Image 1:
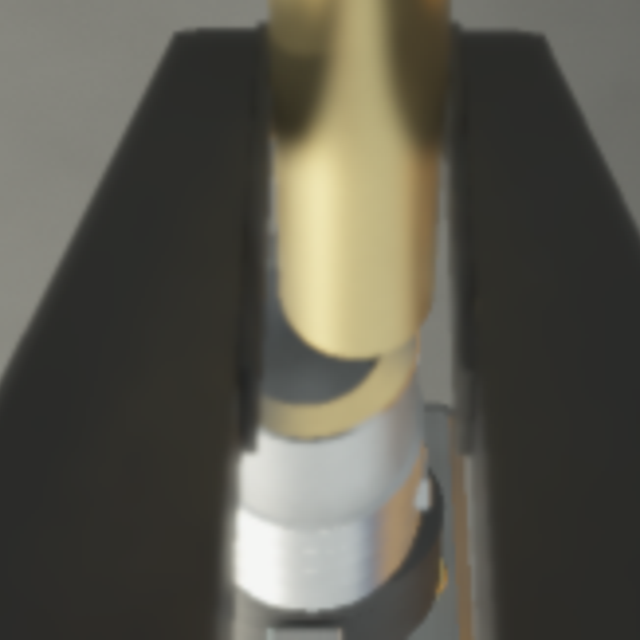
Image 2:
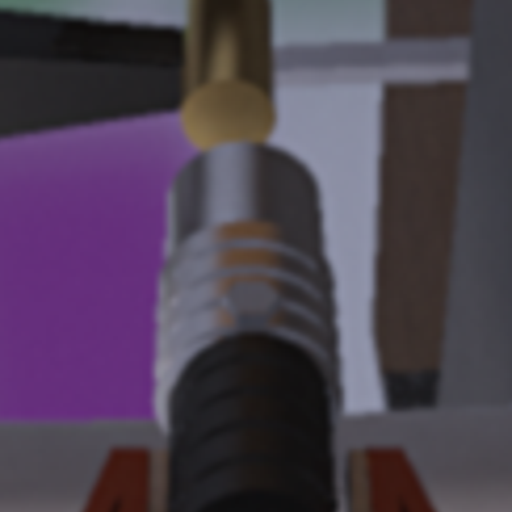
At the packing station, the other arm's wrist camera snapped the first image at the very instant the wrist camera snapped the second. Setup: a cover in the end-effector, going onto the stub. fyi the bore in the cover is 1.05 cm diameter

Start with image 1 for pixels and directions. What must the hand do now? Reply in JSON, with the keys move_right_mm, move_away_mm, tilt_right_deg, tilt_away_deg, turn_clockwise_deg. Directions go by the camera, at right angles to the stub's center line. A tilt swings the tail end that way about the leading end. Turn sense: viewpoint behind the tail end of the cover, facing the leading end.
{"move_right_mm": 3.3, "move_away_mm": -1.7, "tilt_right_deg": 0, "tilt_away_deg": -1, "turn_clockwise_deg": 0}
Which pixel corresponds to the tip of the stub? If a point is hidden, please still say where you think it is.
x=357, y=284
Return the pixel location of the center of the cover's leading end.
x=307, y=331
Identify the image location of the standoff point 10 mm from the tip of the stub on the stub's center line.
x=357, y=356
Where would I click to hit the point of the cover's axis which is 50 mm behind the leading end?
x=314, y=605
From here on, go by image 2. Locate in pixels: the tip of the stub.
x=228, y=118
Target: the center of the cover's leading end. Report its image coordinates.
x=244, y=201
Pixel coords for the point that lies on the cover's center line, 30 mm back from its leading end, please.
x=250, y=419
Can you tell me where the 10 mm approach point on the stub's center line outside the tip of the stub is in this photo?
x=228, y=176
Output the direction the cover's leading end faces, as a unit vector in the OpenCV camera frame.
[0.01, -0.78, 0.63]
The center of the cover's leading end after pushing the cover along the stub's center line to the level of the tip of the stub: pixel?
x=244, y=144
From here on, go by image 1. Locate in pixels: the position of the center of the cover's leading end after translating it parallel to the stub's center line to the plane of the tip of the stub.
x=305, y=261
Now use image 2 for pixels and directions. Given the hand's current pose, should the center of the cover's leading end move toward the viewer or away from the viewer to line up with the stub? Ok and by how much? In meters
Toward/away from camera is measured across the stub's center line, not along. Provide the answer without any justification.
Toward, 0.0034 m
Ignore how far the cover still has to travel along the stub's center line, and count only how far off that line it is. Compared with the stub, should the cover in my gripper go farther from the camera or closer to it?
It should go closer to the camera.
